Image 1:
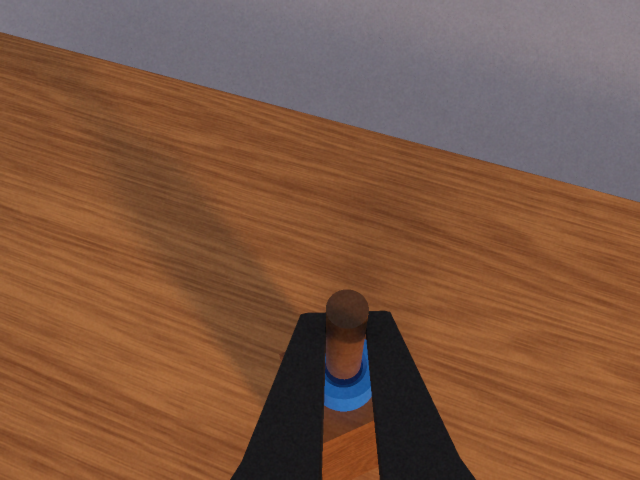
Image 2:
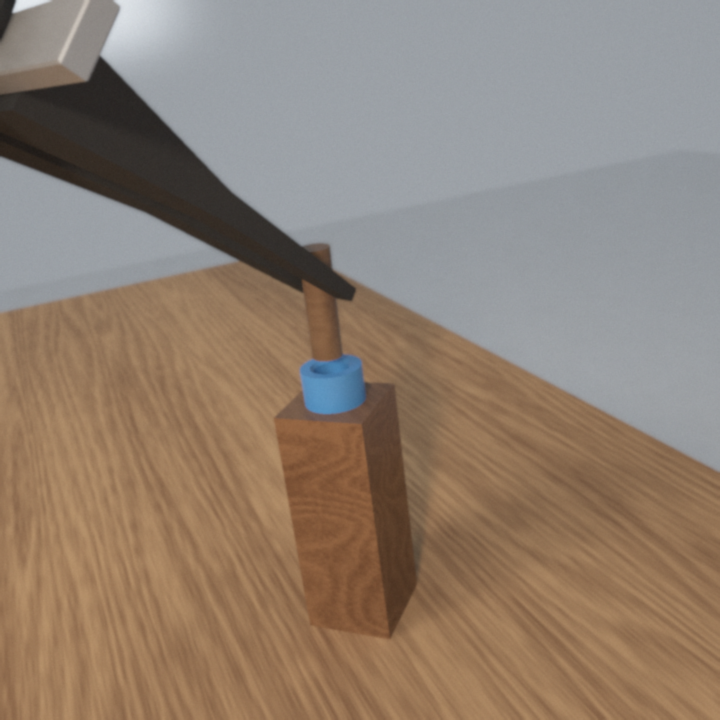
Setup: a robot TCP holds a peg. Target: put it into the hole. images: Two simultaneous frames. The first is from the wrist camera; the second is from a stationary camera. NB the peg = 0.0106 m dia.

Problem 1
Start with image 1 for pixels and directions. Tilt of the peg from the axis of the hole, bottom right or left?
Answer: Left

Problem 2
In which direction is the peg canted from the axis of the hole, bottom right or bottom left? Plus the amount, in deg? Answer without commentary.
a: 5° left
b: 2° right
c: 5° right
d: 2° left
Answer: d
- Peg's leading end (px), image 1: (343, 362)
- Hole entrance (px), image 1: (343, 364)
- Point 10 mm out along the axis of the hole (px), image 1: (343, 352)
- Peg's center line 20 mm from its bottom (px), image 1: (345, 336)
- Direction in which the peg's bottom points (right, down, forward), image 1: [0.01, 0.52, 0.85]
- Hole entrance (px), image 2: (330, 365)
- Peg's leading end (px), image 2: (327, 355)
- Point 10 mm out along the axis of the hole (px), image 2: (326, 338)
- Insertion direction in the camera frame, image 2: [0.12, 0.92, 0.37]
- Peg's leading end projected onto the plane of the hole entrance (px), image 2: (329, 366)
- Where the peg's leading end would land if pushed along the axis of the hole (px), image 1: (343, 366)

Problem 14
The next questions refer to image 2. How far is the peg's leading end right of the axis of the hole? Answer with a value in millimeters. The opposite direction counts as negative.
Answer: -1

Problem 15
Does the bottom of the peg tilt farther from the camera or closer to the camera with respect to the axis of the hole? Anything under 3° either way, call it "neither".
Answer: neither
